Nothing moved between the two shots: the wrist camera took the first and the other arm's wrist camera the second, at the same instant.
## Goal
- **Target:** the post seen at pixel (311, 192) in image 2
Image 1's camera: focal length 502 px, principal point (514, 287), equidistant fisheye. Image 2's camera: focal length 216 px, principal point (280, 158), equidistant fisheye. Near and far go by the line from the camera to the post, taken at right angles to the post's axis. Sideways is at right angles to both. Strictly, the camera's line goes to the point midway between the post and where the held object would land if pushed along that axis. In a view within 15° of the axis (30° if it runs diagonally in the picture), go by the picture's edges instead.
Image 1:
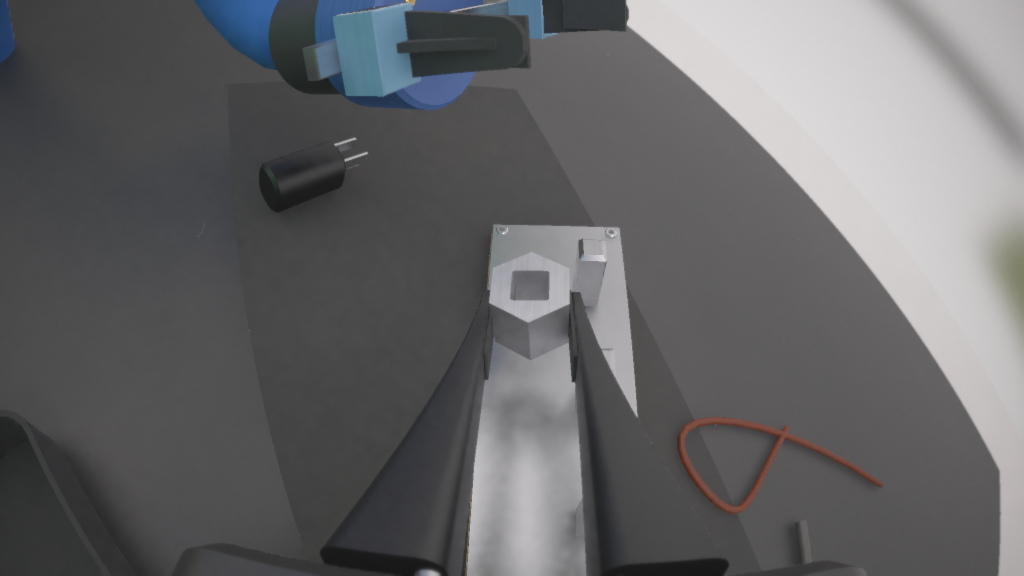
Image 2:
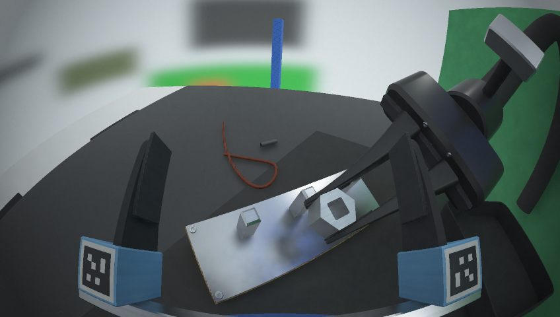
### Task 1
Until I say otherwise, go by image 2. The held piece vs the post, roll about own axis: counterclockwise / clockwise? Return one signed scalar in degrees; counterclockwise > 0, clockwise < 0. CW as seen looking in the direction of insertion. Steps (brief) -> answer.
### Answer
Across its leading end, its midline runs from (316, 203) to (332, 233)
Matched to the post, that would run from (316, 204) to (332, 233)
So it's rolled about 1° clockwise
Answer: -1

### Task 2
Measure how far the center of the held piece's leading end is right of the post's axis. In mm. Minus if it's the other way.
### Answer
22.8

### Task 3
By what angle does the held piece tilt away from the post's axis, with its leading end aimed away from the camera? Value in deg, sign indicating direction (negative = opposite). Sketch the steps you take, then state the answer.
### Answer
Leading end at (324, 218)
20 mm back along its center line: (335, 210)
If it were straight, that would be at (336, 208)
The difference has a component of 1.8 px closer to the camera
At about 1.15 px/mm, that's 1.8 / 1.15 = 1.6 mm
Its rear end leans asin(1.6 / 20) = 5° that way, so its leading end points farther from the camera
Answer: 5

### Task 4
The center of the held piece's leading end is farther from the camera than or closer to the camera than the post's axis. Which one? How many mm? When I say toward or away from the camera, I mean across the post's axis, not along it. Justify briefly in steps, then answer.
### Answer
Image 2: leading end at (324, 218), post at (311, 192)
Image 1: leading end at (532, 325), post at (600, 360)
Let g be the gap along the axis, d the offset away from image 2's camera, and s the offset to the right in image 2
s ≈ 22.8 mm
In image 2 it looks -9.0 mm out along the axis: 0.59 g + 0.81 d - 0.08 s = -9.0
In image 1 it looks 5.4 mm out along the axis: 0.47 g - 0.72 d - 0.51 s = 5.4
Solving: g = 10.7 mm, d = -16.7 mm
Answer: 16.7 mm closer
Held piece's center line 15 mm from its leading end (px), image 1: (531, 301)
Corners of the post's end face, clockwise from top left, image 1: (586, 348), (612, 348), (614, 372), (587, 372)
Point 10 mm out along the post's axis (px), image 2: (315, 187)
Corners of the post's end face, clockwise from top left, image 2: (303, 189), (312, 186), (318, 195), (309, 200)
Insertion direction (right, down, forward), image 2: [-0.26, 0.58, 0.77]
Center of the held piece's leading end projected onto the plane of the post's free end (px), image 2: (318, 223)
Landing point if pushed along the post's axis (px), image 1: (531, 339)
